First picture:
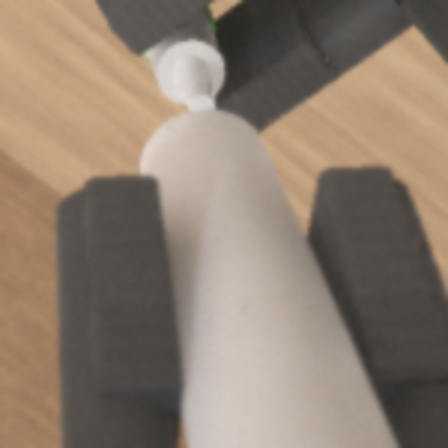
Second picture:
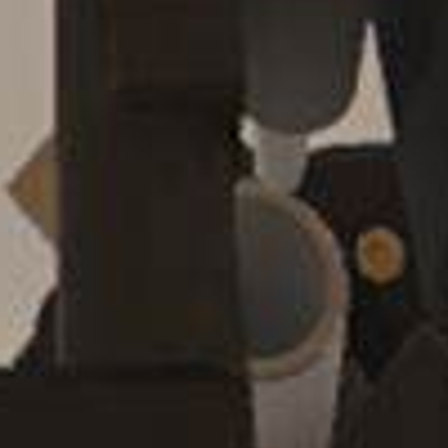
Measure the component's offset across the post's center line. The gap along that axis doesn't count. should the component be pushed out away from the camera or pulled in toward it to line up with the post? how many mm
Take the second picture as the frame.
pulled in toward the camera, 1.4 mm

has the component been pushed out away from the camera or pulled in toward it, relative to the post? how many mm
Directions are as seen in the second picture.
pushed out away from the camera, 1.4 mm

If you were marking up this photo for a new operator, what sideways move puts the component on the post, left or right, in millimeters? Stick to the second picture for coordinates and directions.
Right, 1.2 mm

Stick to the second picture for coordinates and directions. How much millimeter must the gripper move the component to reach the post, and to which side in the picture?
1.2 mm to the right
